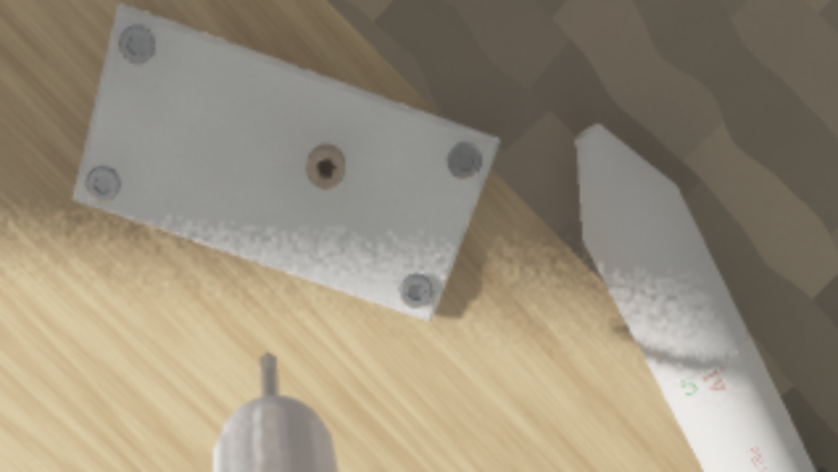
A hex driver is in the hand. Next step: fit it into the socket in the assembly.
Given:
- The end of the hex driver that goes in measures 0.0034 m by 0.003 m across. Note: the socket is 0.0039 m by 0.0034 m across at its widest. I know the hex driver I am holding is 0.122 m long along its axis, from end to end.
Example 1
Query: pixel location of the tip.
(267, 360)
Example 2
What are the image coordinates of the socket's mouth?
(325, 169)
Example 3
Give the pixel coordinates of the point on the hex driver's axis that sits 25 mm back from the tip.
(271, 404)
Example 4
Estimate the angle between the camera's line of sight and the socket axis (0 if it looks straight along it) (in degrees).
10
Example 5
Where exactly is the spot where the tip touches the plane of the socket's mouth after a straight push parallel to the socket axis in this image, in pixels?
(278, 306)
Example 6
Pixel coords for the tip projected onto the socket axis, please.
(320, 207)
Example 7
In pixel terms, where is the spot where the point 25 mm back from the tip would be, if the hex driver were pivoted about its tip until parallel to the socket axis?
(258, 406)
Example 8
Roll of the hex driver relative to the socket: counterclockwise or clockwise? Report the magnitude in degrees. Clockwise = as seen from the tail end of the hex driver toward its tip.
Unclear from this view: somewhere between 7° clockwise and 28° counterclockwise. I'd look again from closer, or from another side.
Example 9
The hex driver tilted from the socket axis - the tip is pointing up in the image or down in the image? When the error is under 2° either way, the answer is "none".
none
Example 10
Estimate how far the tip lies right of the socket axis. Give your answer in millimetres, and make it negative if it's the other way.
-9.3
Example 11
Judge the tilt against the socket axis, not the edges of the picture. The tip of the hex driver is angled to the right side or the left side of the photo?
It is angled to the left side.
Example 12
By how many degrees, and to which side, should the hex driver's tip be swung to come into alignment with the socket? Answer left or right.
5 degrees, right
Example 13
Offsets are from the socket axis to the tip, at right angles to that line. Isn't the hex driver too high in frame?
No
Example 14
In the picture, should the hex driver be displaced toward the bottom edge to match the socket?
No
